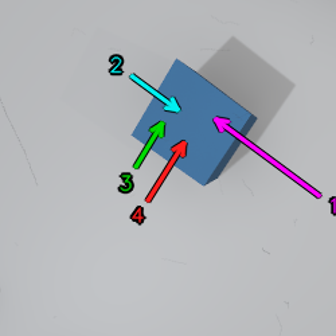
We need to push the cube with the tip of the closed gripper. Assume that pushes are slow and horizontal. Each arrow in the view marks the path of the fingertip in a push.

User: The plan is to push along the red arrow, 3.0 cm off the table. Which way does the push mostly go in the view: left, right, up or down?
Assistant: up

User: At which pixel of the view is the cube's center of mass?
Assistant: [199, 126]

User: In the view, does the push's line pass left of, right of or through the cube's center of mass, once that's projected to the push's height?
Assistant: Through it

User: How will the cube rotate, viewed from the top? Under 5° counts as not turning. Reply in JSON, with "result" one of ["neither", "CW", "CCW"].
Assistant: {"result": "neither"}
